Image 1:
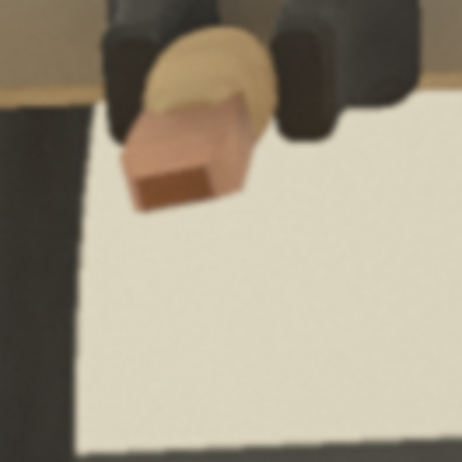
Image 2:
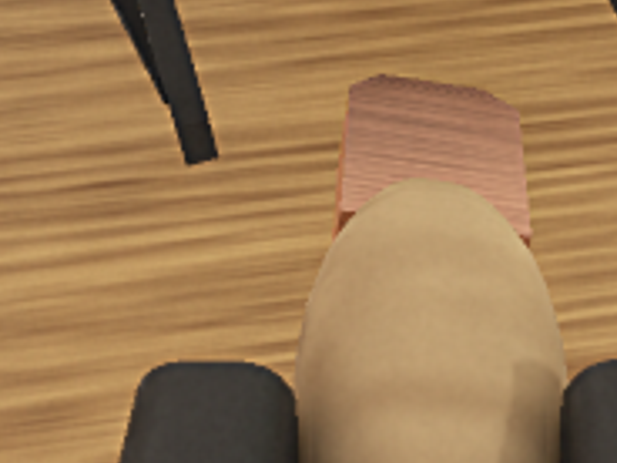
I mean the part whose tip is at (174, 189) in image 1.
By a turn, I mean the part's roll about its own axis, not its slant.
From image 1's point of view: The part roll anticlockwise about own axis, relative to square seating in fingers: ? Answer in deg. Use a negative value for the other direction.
10
